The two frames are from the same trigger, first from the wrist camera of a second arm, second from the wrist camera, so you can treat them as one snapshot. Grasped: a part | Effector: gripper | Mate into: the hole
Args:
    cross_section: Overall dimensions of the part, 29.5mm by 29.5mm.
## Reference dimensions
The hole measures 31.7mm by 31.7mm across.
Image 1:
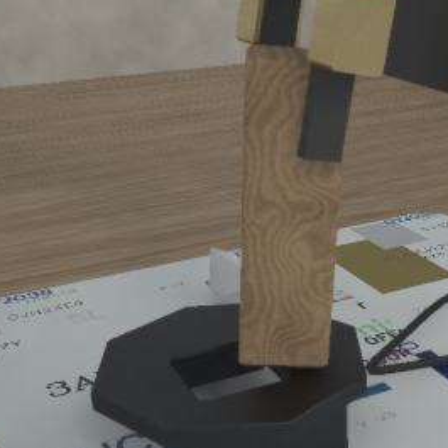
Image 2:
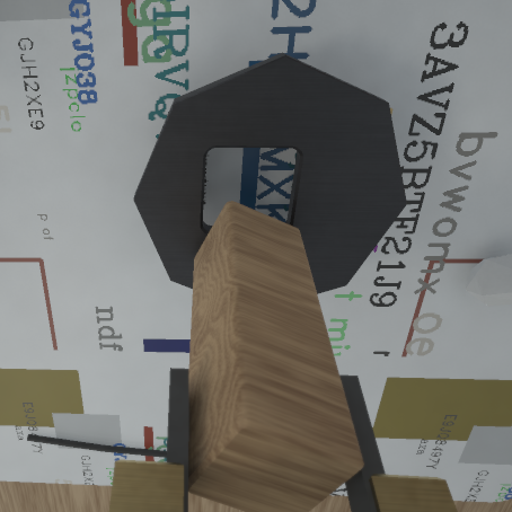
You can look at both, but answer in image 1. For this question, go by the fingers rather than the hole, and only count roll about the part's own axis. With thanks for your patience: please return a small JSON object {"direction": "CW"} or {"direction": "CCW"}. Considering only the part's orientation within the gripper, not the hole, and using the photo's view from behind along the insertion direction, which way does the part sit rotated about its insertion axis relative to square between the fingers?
{"direction": "CW"}
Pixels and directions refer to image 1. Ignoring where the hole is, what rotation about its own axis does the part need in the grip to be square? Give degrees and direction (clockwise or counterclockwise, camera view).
23.0° counterclockwise
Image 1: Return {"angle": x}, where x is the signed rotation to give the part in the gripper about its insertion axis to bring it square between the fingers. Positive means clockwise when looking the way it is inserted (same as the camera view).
{"angle": -23.0}
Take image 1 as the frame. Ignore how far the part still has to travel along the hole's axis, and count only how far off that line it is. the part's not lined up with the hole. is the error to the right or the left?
to the right
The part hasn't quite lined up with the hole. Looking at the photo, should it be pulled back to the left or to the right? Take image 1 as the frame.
It should be pulled back to the left.
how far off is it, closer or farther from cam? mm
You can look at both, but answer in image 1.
farther, 7.1 mm
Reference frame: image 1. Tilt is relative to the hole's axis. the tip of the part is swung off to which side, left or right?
left
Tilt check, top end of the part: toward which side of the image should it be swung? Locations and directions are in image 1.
Left
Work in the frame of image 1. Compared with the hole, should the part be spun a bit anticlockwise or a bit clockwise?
anticlockwise
